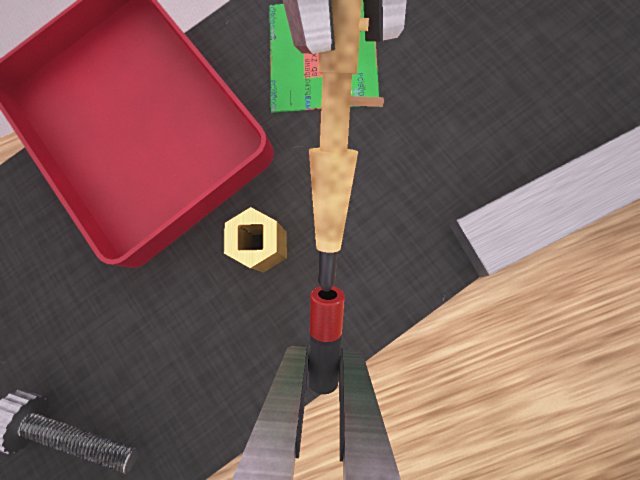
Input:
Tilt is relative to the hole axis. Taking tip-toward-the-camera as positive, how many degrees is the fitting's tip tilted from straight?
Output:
8 degrees

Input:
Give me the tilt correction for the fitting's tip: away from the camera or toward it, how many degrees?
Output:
Away from the camera, 8°

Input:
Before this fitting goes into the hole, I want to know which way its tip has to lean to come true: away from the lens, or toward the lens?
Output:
Away from the lens

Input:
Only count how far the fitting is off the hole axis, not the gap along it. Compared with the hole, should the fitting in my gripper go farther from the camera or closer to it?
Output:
It should go farther from the camera.

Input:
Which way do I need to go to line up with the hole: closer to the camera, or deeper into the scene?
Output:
Deeper into the scene.

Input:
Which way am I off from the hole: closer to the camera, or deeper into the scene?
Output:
Closer to the camera.
